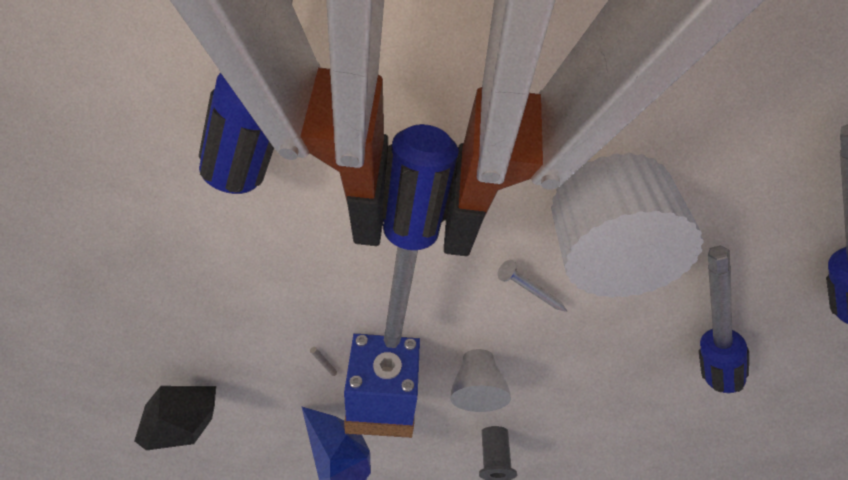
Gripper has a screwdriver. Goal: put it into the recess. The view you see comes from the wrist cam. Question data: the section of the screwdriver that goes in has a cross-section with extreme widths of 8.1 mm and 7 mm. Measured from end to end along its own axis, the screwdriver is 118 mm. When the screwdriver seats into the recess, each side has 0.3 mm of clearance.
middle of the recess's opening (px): (387, 364)
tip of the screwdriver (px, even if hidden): (391, 341)
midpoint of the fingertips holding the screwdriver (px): (414, 218)
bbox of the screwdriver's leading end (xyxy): [384, 336, 398, 347]
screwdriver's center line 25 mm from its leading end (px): (396, 312)
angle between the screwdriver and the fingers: 18°
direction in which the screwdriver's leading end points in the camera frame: [-0.14, 0.68, 0.72]
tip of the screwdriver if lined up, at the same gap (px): (389, 336)
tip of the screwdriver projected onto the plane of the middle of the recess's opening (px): (389, 369)

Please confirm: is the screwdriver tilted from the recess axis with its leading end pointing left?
yes

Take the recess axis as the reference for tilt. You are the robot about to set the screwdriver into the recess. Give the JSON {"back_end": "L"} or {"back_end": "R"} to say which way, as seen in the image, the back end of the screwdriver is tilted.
{"back_end": "R"}

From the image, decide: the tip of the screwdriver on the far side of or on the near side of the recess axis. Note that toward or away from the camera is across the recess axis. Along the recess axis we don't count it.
near side
